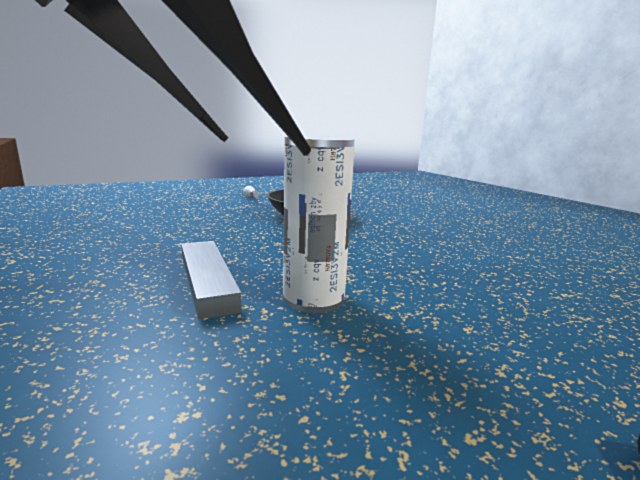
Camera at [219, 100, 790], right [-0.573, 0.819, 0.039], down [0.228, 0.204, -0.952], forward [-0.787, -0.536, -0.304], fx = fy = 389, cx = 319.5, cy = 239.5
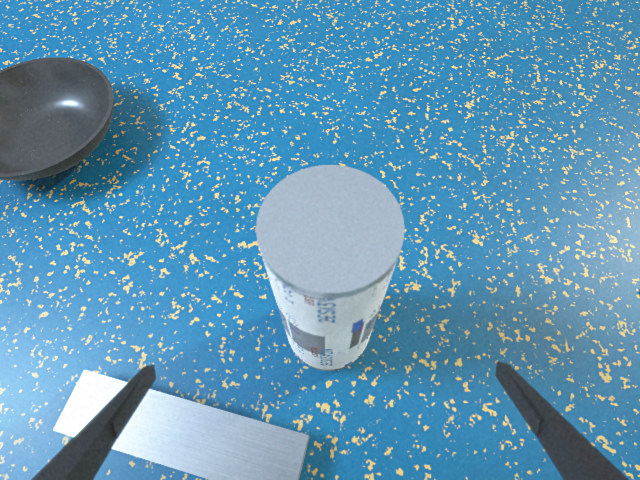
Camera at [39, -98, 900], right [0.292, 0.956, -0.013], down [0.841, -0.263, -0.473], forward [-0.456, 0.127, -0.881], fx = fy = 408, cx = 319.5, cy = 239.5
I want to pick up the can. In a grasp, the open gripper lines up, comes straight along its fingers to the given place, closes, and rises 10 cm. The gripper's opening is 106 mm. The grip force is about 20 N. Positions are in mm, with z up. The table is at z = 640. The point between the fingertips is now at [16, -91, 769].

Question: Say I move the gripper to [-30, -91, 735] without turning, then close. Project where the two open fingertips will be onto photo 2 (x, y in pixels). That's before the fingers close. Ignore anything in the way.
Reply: [172, 281] and [415, 278]

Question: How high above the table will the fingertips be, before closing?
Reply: 95 mm

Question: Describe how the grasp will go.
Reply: It's held firmly, and lifts cleanly.
